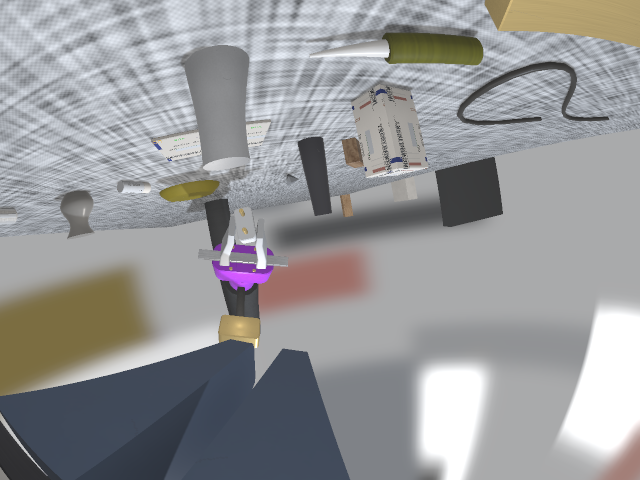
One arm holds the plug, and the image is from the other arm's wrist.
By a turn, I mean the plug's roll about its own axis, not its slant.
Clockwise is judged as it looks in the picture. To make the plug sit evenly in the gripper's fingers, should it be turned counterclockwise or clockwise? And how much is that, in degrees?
16 deg clockwise
